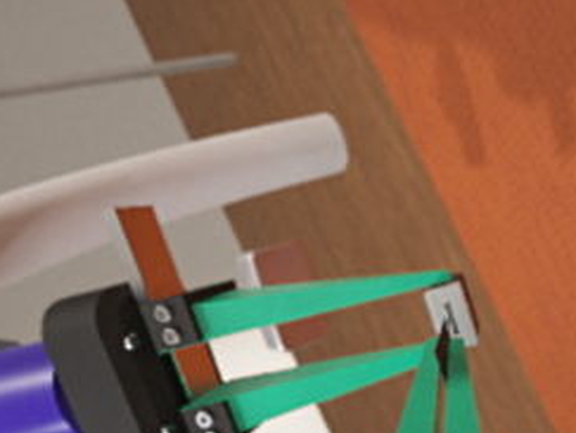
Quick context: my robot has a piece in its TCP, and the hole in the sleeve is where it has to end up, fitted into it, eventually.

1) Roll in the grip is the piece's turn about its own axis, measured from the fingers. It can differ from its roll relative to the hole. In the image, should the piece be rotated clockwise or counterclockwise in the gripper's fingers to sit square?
clockwise
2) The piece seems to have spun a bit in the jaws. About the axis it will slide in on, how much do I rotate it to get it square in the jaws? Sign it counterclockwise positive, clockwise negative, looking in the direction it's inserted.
-16°
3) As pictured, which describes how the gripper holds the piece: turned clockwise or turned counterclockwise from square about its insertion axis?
It's held turned counterclockwise from square.
